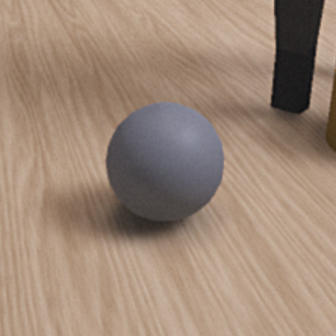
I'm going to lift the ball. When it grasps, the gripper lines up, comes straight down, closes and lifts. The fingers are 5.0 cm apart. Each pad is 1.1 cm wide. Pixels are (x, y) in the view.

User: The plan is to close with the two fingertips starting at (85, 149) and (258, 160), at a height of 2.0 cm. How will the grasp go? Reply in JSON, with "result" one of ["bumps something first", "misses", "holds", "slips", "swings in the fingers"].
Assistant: {"result": "holds"}
